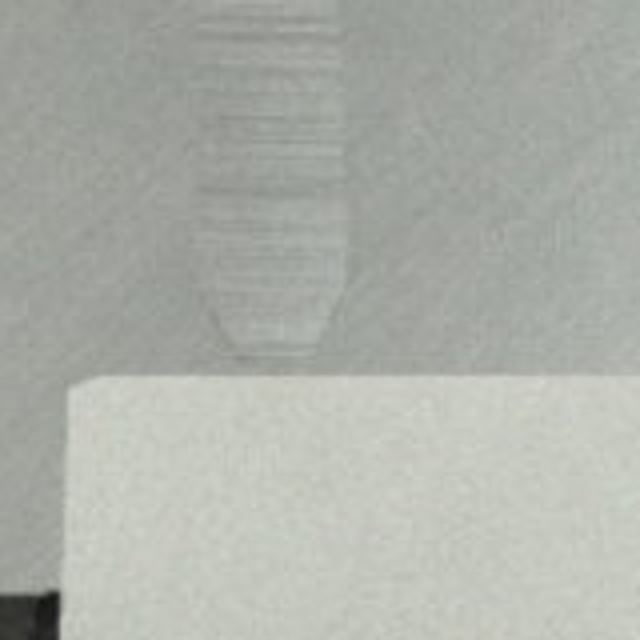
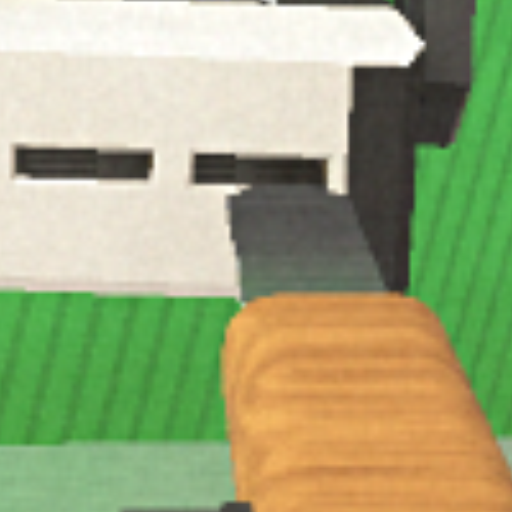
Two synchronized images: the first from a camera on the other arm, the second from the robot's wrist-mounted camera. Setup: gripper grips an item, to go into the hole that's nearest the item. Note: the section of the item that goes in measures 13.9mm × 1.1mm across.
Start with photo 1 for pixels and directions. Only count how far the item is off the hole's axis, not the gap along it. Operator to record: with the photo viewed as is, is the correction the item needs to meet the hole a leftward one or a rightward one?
Rightward

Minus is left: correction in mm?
2 mm

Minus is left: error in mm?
-2 mm
